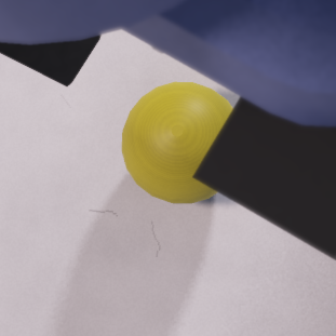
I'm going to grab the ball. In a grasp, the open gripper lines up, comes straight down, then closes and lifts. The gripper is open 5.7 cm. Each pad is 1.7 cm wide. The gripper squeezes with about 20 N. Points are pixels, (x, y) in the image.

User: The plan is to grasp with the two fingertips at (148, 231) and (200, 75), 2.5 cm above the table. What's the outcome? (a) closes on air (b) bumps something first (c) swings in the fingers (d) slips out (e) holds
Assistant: e
